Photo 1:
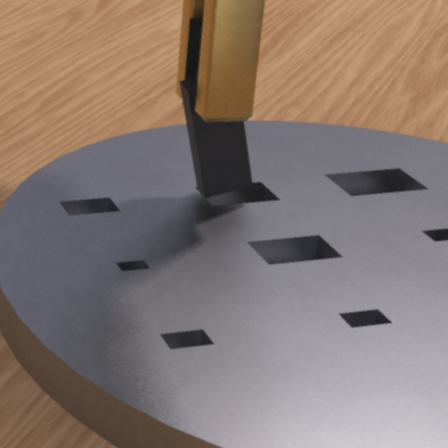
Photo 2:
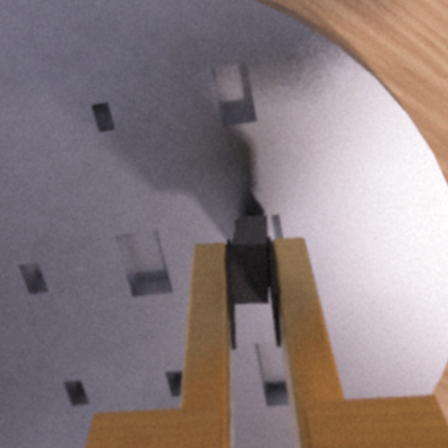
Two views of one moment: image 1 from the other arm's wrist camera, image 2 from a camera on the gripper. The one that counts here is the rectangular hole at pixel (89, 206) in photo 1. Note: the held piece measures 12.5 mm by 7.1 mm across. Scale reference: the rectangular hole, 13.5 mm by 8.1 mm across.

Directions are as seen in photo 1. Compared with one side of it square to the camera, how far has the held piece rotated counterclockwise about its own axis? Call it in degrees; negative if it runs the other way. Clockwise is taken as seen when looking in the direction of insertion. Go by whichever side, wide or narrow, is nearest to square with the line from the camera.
14

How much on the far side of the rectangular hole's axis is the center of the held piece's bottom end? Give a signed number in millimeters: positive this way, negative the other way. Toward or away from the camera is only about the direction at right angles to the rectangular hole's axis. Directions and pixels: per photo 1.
13

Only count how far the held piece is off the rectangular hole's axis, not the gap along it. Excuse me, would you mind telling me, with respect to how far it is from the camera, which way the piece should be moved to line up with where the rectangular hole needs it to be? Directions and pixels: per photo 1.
Nearer the camera

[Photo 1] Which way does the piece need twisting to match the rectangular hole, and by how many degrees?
Counterclockwise, 6°

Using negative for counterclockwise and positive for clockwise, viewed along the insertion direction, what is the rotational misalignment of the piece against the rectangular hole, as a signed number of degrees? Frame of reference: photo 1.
+6°

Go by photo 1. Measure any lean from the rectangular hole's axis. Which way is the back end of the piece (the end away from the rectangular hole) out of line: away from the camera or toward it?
Toward it

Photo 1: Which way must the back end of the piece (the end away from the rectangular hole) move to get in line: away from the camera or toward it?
Away from the camera

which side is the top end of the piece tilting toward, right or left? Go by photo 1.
left

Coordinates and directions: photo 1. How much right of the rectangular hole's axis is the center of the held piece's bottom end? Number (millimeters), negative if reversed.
33

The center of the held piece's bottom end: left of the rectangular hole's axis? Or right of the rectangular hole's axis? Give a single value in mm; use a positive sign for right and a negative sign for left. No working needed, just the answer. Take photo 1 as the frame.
33
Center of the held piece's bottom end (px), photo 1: (224, 186)
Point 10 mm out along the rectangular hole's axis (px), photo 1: (92, 169)
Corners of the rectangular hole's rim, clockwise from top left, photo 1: (59, 201), (109, 197), (120, 211), (68, 215)
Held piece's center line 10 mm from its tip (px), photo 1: (219, 151)
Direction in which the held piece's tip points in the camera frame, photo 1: [0.24, 0.84, 0.48]
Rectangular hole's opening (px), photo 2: (234, 95)
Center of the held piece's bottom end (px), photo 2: (253, 240)
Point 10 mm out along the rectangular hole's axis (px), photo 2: (231, 108)
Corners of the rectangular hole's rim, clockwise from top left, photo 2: (211, 69), (247, 62), (256, 121), (222, 126)
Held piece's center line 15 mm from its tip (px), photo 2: (252, 256)
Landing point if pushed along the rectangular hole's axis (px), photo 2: (254, 234)
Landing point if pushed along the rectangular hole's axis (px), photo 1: (223, 197)

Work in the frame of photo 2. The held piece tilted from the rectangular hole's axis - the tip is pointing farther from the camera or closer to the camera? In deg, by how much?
15° farther

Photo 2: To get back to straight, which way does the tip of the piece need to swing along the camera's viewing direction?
Toward the camera
